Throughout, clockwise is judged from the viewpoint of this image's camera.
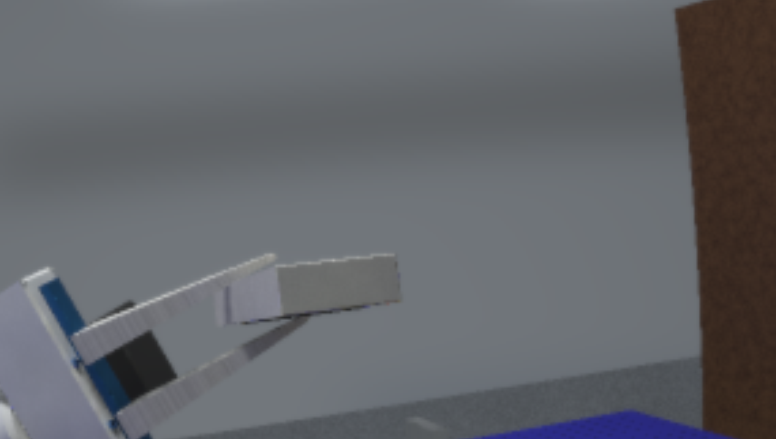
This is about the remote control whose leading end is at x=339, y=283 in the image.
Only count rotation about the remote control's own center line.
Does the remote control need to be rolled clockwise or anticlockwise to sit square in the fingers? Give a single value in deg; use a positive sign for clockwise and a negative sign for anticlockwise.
-23
